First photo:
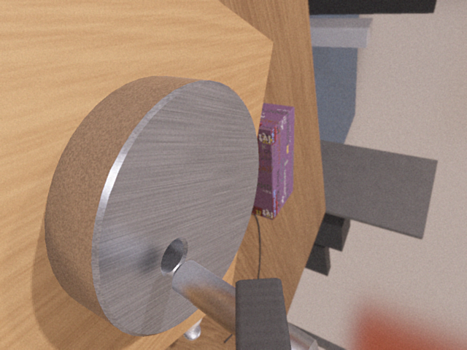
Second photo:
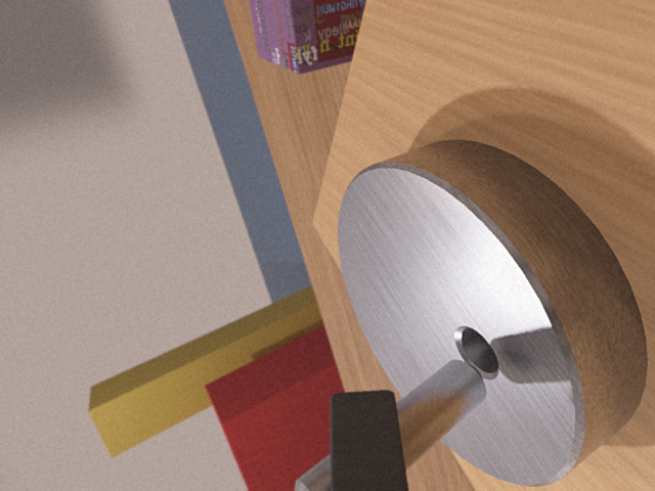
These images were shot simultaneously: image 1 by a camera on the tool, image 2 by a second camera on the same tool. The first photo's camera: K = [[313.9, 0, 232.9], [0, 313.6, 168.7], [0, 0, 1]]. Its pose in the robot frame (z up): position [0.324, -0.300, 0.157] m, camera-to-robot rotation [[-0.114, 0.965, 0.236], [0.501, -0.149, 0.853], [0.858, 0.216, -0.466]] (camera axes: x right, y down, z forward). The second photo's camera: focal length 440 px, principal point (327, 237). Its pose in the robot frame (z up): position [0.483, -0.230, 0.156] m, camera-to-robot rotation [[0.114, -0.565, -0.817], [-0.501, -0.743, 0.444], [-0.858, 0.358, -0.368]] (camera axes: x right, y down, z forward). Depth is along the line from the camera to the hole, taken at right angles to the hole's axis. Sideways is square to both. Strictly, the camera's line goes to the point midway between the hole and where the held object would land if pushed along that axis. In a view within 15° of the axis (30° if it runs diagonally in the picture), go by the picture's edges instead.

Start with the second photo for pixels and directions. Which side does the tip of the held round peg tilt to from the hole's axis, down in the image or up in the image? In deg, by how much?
5 deg up
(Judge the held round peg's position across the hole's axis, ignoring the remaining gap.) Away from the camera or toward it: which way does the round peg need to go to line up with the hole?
away
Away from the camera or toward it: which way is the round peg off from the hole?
toward
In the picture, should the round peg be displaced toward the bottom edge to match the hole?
No
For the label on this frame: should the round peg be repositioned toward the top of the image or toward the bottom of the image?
Top
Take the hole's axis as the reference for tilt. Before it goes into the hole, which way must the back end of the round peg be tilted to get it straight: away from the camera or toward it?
The back end must be tilted 6° away from the camera.
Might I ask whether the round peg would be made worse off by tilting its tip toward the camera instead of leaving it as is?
No
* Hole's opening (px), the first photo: (175, 257)
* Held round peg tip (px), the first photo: (180, 272)
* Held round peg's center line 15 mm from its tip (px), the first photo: (214, 296)
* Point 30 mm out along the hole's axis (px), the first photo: (250, 291)
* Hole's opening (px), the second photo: (475, 352)
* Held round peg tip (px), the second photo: (471, 376)
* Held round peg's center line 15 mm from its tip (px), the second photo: (427, 412)
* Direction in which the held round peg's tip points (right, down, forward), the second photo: [0.79, -0.37, 0.48]
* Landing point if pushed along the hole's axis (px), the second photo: (489, 364)
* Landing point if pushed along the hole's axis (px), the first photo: (166, 266)
